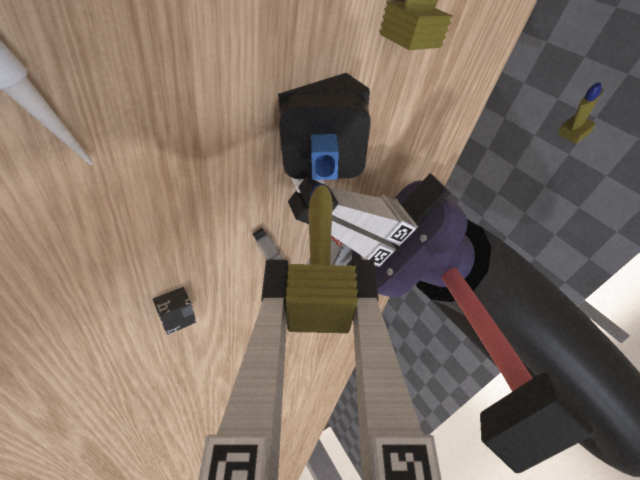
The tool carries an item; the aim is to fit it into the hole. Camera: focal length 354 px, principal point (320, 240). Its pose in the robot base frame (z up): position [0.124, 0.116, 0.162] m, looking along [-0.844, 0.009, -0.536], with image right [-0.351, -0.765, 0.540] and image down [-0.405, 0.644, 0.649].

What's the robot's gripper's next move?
Turn the item 3° counterclockwise, as seen from its back end. Shift the item 3 mm right. Then guide it straight in.
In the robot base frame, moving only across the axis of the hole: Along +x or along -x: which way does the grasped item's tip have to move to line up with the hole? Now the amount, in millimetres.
-x, 1 mm
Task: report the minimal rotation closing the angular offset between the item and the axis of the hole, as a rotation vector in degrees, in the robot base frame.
[2, -1, 0]
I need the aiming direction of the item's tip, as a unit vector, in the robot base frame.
[-0.22, -0.49, -0.84]
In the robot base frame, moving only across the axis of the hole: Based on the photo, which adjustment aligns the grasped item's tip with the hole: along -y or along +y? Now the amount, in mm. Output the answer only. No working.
-y, 3 mm
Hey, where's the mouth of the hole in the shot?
(324, 166)
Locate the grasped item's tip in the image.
(320, 189)
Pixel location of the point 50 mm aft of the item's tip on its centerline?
(320, 272)
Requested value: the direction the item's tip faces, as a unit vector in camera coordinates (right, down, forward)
[0.00, -0.77, 0.64]
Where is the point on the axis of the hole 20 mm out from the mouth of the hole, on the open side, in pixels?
(326, 192)
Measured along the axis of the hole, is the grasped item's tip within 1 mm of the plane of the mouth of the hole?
no
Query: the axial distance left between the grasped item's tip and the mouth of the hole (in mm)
18 mm
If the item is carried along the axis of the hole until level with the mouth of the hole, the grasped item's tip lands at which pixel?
(319, 167)
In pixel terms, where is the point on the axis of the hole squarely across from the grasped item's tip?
(326, 188)
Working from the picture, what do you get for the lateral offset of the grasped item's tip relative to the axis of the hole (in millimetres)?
3 mm
